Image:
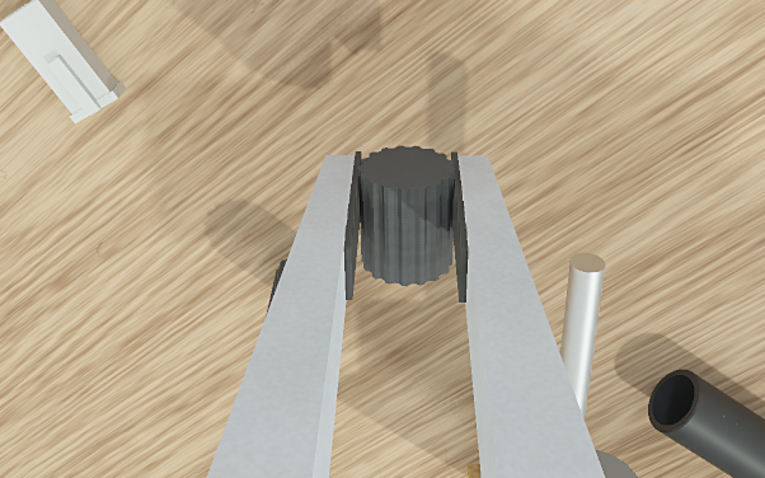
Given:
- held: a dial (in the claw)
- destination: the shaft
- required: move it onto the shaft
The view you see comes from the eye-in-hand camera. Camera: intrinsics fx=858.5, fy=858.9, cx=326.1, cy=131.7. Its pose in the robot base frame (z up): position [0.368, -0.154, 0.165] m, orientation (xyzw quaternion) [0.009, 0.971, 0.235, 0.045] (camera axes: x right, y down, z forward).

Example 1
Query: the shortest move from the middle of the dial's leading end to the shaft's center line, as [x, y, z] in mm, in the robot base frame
[-32.8, 0.0, -0.7]

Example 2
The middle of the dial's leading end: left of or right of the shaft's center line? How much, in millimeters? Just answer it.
32.4 mm left

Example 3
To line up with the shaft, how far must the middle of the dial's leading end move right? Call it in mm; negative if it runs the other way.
32.4

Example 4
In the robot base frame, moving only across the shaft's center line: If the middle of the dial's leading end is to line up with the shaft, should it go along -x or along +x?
-x

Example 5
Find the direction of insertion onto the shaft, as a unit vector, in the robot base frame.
[0.00, 1.00, 0.00]

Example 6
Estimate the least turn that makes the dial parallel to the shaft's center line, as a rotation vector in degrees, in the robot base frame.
[-2, 0, -1]

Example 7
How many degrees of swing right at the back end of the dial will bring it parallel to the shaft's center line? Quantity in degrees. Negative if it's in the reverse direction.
1

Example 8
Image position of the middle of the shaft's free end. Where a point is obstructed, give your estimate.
[587, 262]

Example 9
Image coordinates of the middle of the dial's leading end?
[406, 259]

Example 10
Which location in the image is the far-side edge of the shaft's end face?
[586, 252]

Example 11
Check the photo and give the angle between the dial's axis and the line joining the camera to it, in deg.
56

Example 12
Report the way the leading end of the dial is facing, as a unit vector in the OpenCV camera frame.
[0.05, 0.90, 0.42]

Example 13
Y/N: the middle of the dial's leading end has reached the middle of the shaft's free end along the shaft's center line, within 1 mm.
Yes

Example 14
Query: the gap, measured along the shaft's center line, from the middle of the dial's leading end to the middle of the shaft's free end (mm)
0.4

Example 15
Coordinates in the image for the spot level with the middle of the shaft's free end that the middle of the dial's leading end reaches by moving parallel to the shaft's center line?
[406, 261]
